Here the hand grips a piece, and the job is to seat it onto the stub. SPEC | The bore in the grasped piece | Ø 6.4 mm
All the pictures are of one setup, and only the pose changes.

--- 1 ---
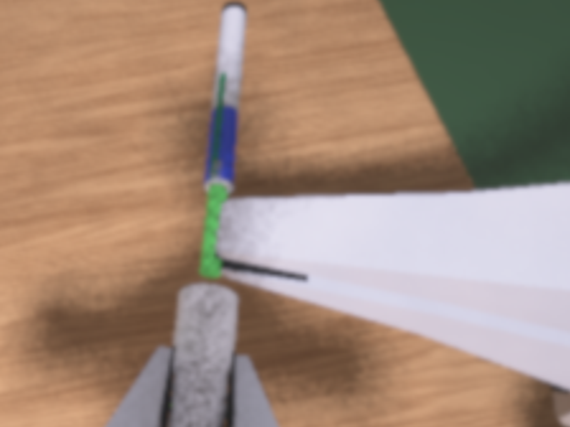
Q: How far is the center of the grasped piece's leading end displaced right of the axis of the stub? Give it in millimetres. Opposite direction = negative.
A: 0.0

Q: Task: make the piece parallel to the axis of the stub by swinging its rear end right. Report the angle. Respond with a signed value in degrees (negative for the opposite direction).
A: 0

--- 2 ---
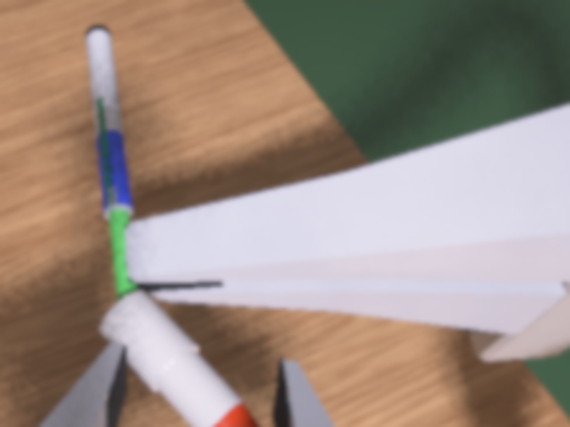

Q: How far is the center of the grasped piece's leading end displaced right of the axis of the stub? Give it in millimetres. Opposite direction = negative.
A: -1.7

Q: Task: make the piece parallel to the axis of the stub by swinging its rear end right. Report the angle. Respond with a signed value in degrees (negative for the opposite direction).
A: -34

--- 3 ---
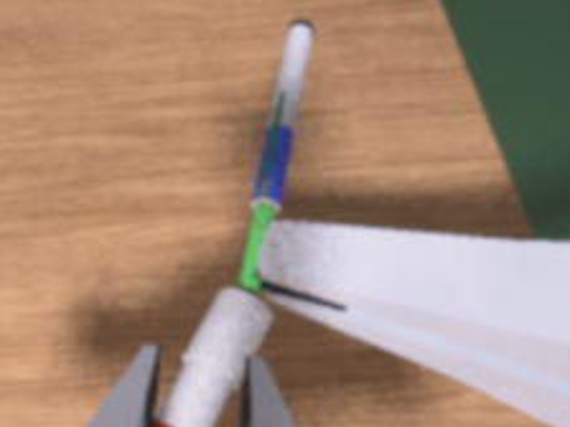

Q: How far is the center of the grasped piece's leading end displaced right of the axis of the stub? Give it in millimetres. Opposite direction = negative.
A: 0.0

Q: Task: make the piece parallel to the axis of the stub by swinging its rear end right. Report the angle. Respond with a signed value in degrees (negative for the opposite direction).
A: 15

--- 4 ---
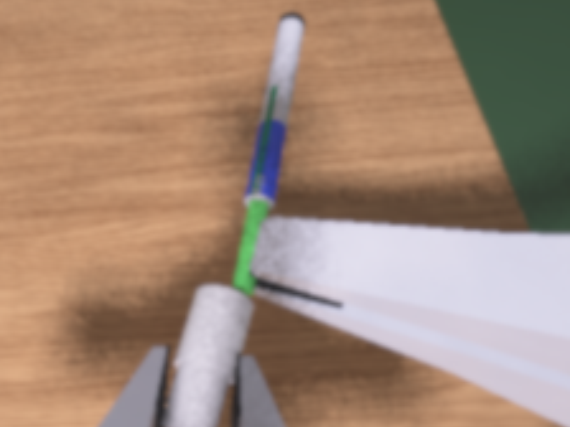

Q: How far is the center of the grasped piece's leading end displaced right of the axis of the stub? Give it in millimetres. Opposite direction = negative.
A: -4.5

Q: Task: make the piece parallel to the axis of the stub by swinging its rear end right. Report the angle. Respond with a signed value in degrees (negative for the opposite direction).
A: 4

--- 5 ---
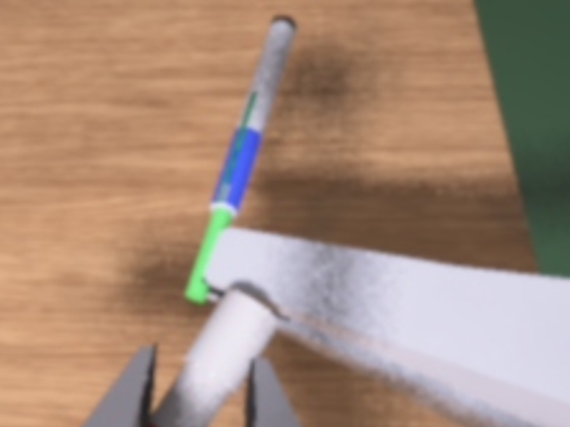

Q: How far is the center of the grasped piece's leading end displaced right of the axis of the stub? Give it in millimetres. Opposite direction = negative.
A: 16.1

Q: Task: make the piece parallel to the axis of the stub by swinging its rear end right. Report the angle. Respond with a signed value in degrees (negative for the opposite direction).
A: 16

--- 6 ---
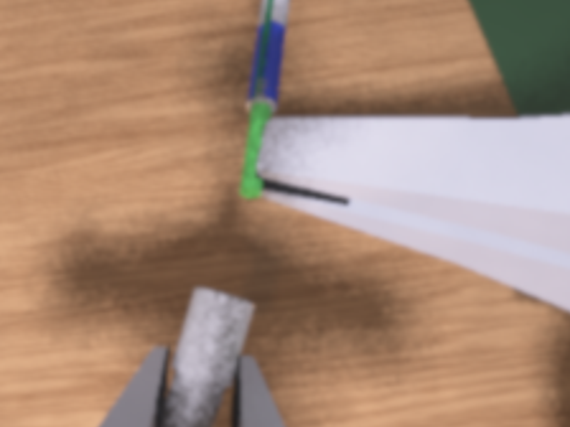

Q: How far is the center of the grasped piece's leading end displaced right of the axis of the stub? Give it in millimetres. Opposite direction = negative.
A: -3.1

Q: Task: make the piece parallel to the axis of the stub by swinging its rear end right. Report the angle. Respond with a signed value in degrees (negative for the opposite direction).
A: 8

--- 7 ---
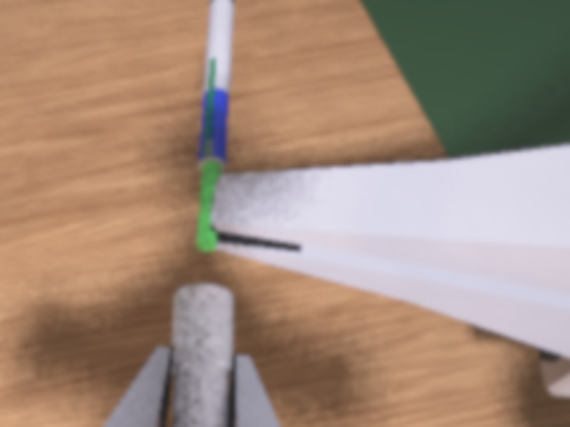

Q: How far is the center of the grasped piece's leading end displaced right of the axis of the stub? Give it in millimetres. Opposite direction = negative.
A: 0.0

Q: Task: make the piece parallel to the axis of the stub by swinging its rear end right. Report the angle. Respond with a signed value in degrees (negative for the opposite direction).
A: -2

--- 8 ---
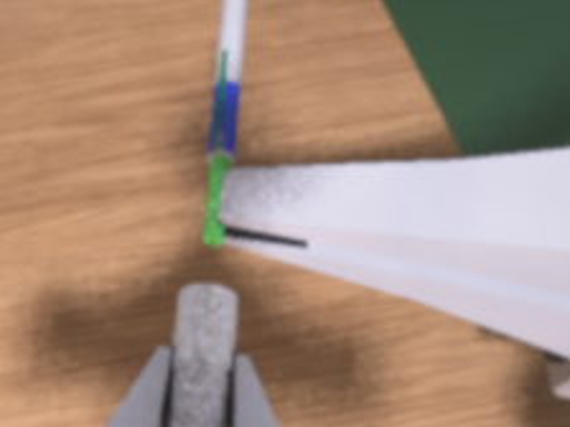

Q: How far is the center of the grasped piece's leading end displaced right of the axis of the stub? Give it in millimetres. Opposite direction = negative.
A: 0.0

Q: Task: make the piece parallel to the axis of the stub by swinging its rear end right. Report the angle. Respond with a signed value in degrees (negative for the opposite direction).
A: 0
